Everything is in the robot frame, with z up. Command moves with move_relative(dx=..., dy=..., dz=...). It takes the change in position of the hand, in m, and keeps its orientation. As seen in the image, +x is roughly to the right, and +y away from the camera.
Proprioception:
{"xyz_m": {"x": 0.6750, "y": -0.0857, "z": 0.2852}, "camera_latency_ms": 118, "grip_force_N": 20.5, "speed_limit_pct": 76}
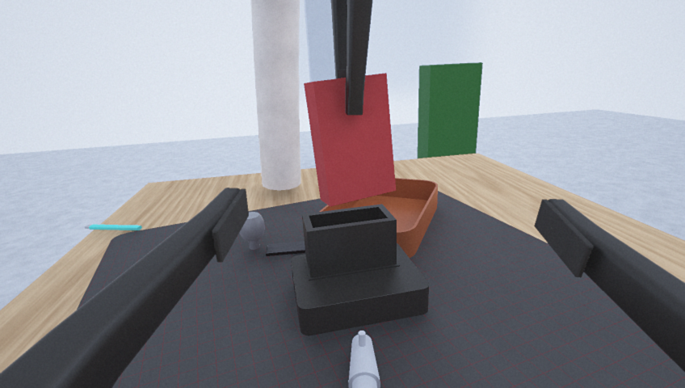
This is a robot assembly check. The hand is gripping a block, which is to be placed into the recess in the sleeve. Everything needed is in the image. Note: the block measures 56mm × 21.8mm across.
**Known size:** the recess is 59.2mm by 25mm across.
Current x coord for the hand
0.6750
